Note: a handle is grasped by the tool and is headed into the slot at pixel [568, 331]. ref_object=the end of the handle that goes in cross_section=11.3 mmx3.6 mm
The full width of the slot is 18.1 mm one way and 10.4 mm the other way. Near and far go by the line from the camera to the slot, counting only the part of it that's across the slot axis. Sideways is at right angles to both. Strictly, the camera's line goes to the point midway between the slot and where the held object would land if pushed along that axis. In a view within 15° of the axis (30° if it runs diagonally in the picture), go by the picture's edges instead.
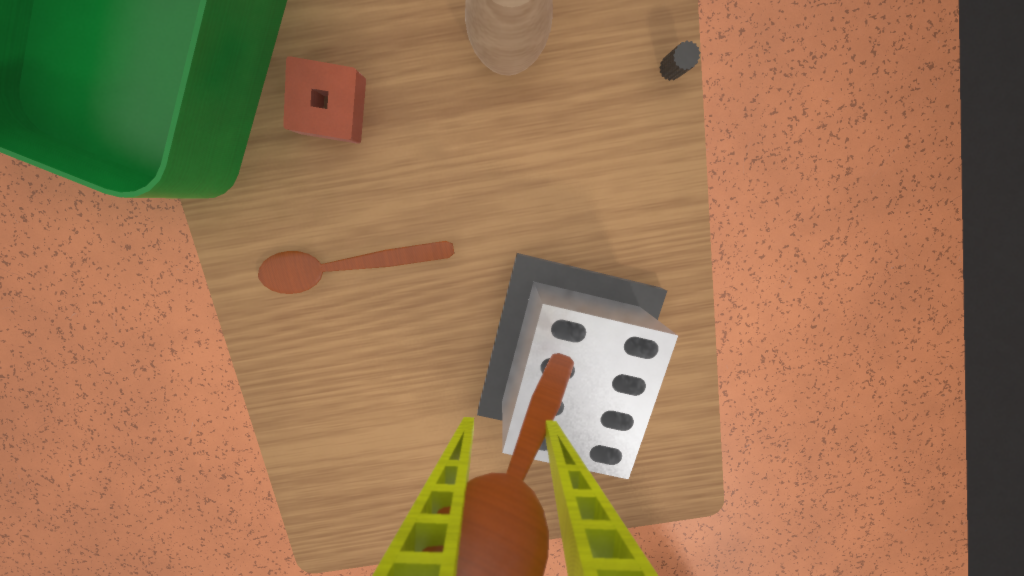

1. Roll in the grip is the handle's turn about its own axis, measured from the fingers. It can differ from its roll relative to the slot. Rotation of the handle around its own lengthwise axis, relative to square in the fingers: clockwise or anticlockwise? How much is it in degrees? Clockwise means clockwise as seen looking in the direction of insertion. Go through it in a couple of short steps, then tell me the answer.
Across its leading end, its midline runs from (557, 354) to (570, 359)
Square in the fingers, that would run from (556, 355) to (570, 357)
So it's rolled about 11° clockwise
Final answer: Clockwise, 11°
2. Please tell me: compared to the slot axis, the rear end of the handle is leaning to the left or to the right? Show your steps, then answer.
Leading end at (563, 356)
50 mm back along its center line: (541, 411)
If it were straight, that would be at (585, 410)
The difference has a component of 40.9 px to the left
At about 2.76 px/mm, that's 40.9 / 2.76 = 14.8 mm
Its rear end leans asin(14.8 / 50) = 17° that way, so its leading end points to the right
Final answer: Left
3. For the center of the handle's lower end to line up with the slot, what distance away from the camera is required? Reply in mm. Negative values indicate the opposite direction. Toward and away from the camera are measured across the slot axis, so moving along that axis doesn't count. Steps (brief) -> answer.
Leading end at (563, 356), slot at (568, 331)
Gap along the axis ≈ 10.5 mm
Pushed straight in, it lands at (560, 348)
Its miss has a component of 12.9 px further from the camera
Scale that way ≈ 1.87 px/mm
Offset = 12.9 / 1.87 = 6.9 mm
Final answer: -6.9
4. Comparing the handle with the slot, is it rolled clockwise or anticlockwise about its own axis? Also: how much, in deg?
Clockwise, 1°
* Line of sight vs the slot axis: 21°
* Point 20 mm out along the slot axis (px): (576, 345)
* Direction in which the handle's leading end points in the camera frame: [0.30, -0.23, 0.93]
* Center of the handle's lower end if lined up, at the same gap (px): (572, 338)
